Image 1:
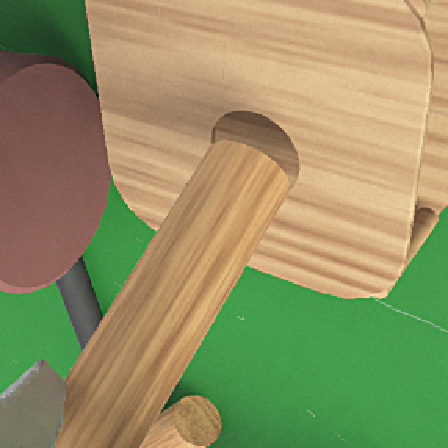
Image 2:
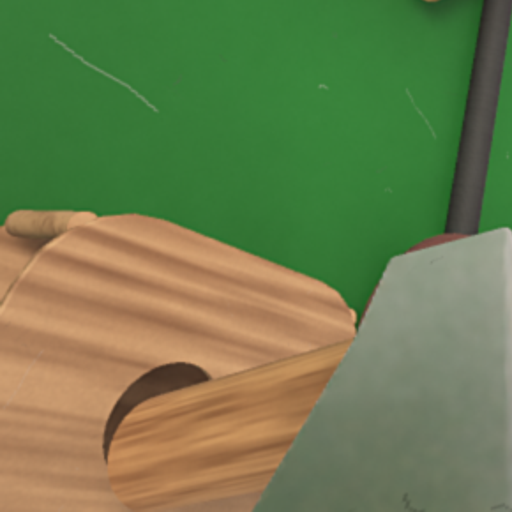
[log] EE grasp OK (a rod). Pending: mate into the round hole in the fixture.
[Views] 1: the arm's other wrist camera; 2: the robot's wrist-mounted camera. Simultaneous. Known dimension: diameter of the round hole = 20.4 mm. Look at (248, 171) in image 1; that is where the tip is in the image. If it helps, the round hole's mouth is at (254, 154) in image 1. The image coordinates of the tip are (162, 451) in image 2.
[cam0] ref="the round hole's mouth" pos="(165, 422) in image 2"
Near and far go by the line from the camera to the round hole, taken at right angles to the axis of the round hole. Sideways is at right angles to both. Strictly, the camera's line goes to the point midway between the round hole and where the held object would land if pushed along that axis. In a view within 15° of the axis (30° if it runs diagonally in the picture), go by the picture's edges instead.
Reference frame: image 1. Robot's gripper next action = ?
Tilt the rod's rear end 10 degrees to the left and 15 degrees toward the viewer, pivoting on its tip. Move the rod 1.3 mm to the left and 5.2 mm away from the viewer. Then push it straight in.
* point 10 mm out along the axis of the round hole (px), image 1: (229, 182)
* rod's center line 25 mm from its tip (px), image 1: (185, 275)
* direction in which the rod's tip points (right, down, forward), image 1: [0.51, -0.82, 0.25]
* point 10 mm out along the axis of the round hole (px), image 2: (195, 432)
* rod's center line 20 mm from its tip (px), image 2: (244, 431)
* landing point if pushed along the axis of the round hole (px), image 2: (134, 441)
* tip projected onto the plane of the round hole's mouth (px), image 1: (271, 145)

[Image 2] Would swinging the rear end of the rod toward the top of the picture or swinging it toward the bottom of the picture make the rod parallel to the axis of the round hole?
down

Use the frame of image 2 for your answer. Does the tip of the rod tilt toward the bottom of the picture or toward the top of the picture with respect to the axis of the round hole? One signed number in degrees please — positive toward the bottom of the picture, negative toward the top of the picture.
18
